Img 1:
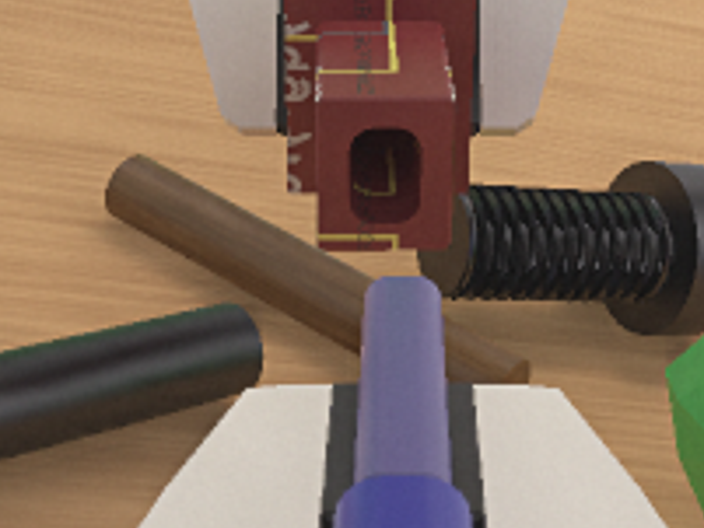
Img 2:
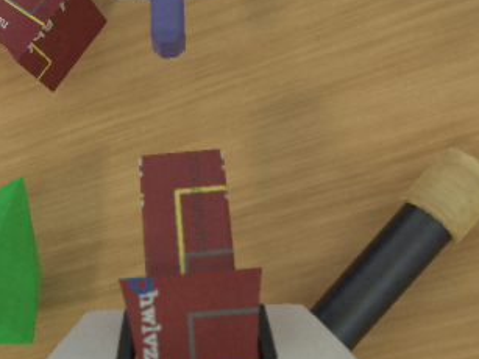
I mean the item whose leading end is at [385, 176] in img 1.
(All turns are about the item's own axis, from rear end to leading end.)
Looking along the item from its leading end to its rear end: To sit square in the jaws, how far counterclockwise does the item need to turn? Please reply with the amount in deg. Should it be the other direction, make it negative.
1
